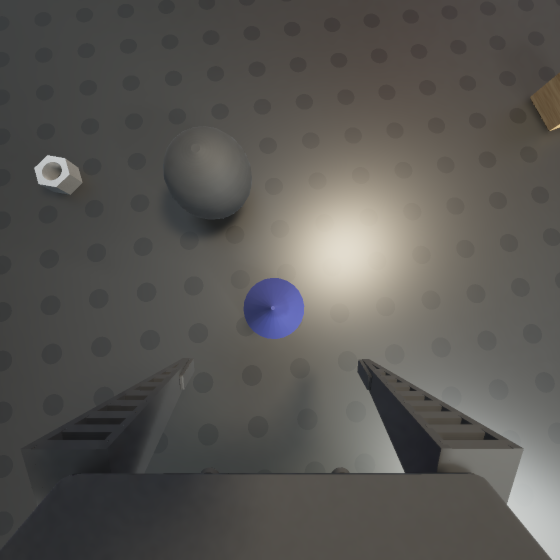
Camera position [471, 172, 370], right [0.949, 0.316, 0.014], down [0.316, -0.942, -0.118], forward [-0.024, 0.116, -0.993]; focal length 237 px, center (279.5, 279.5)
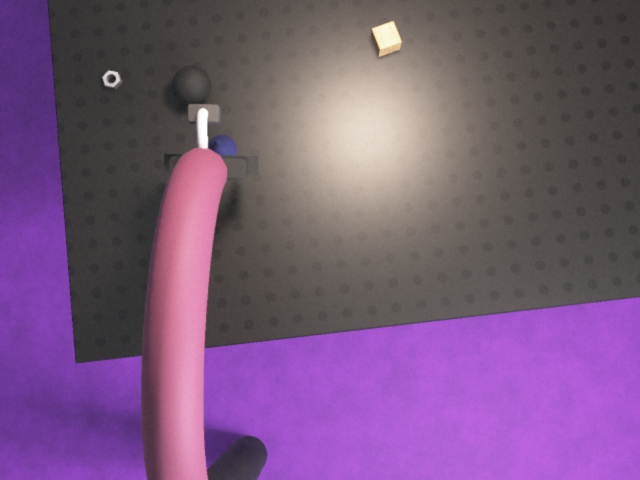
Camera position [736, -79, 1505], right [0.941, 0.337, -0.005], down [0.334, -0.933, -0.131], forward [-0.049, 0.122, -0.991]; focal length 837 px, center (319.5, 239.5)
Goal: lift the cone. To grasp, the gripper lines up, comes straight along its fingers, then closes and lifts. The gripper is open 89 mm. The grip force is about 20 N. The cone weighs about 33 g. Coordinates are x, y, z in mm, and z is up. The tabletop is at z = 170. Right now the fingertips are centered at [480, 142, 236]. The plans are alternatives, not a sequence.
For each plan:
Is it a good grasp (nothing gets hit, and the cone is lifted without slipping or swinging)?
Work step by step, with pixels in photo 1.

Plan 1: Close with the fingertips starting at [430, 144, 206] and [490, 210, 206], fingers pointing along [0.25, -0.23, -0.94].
Open fingertips: [206, 328] and [319, 264]
Their height above the table: 36 mm
Way in: clear.
The fingers overlap it by 2 mm from their tips.
They meet a corner or a slope.
That's too steep for friction to hold.
Answer: No

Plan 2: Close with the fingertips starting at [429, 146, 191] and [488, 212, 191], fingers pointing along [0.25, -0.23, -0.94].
Open fingertips: [212, 323] and [315, 265]
Their height above the table: 21 mm
Way in: clear.
The fingers overlap it by 8 mm from their tips.
They meet a corner or a slope.
That's too steep for friction to hold.
Answer: No
